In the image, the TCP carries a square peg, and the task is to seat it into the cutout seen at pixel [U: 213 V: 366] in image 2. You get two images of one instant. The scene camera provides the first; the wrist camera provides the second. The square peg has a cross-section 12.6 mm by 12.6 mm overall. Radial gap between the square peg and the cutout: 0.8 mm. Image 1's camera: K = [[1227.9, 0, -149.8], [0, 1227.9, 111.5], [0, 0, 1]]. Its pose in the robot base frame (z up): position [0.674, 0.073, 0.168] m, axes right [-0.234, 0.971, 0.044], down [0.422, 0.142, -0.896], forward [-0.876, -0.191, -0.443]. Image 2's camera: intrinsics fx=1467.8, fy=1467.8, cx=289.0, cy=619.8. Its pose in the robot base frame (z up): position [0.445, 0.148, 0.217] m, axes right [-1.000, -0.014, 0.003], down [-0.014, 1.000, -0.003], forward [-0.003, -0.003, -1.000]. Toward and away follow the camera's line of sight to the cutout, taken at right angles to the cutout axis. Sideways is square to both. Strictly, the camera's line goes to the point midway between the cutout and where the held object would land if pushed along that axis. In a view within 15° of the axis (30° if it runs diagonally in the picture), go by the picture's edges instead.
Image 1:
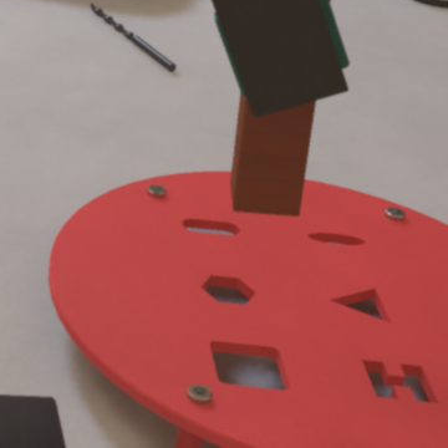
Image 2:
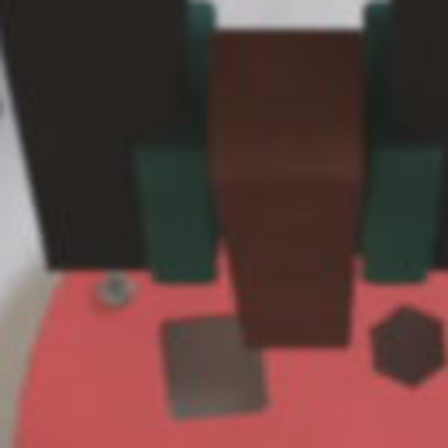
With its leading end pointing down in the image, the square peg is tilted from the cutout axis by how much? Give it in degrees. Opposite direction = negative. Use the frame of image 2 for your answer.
+5
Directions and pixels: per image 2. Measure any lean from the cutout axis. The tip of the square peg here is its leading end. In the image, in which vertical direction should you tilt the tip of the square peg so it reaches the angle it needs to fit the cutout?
Up
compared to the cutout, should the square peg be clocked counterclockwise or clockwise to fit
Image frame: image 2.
counterclockwise
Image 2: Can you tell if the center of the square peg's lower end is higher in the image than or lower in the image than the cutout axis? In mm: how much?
higher, 2.4 mm
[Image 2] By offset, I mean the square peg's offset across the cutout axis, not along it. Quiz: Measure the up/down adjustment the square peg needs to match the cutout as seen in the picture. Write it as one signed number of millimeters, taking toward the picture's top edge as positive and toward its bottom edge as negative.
-2.4 mm
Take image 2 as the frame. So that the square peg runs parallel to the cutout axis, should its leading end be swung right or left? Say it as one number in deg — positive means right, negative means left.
-1
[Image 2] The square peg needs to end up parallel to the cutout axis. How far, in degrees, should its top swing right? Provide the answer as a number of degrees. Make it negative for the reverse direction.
+1
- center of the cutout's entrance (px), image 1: [249, 364]
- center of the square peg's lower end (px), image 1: [263, 198]
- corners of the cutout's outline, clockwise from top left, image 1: [208, 340], [278, 347], [291, 391], [218, 383]
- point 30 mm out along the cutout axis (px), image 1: [278, 240]
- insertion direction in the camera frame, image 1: [-0.04, 0.90, 0.44]
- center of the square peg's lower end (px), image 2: [296, 296]
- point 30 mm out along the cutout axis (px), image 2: [200, 321]
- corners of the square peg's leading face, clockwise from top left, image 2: [242, 243], [350, 243], [351, 349], [242, 349]
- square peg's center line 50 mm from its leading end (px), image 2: [286, 112]
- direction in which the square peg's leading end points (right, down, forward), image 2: [0.02, 0.08, 1.00]
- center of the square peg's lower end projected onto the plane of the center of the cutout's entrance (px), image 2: [294, 349]
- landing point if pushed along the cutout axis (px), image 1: [234, 330]
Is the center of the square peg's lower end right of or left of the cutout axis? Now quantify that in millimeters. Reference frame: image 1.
left, 4.3 mm
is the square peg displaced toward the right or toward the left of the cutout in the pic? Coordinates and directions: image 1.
toward the left
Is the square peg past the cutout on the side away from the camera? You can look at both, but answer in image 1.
Yes
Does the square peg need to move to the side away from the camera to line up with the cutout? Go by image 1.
No
